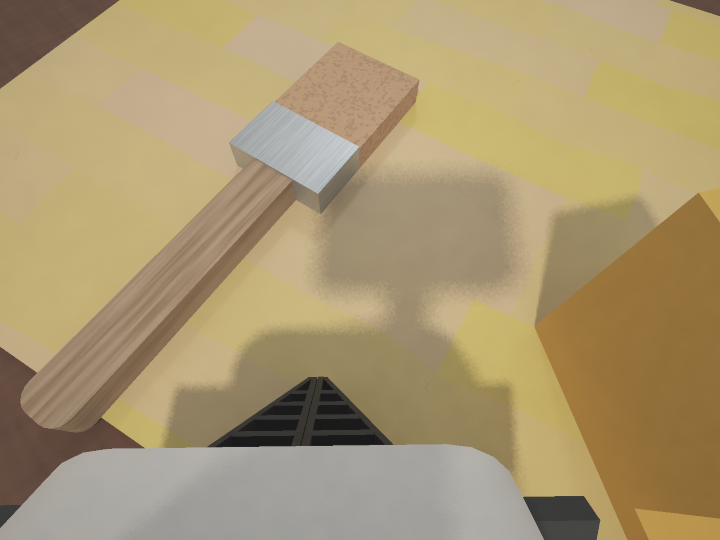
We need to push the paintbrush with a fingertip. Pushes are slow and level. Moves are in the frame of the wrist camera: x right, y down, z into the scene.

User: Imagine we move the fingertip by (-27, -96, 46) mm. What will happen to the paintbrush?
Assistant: It slides along with almost no turn.
